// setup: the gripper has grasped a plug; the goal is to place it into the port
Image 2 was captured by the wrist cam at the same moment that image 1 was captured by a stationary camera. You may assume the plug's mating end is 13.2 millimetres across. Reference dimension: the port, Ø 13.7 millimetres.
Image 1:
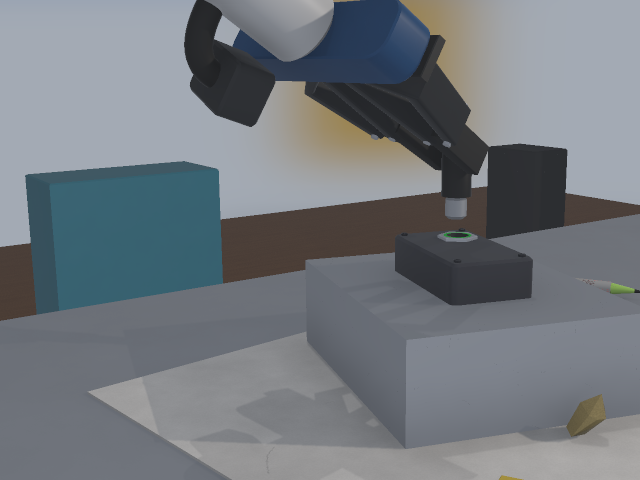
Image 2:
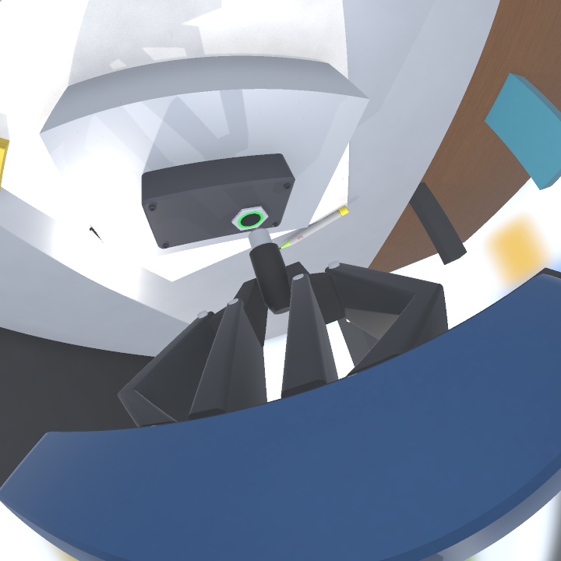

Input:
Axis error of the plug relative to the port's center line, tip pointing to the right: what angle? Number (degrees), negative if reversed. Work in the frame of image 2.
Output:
0
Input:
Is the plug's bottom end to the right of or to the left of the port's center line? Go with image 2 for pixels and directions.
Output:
Right
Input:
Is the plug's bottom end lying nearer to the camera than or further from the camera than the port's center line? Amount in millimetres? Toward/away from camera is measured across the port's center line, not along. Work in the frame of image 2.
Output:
0.3 mm nearer
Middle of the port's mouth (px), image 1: (457, 235)
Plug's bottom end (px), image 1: (455, 218)
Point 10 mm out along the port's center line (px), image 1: (457, 219)
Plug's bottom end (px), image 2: (257, 232)
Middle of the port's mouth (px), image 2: (250, 220)
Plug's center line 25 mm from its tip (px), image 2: (269, 267)
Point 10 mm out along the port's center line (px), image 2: (254, 232)
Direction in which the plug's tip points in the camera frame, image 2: [-0.31, -0.89, 0.34]
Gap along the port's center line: 10.4 mm
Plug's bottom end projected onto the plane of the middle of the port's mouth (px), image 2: (253, 219)
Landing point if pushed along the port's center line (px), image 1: (455, 234)
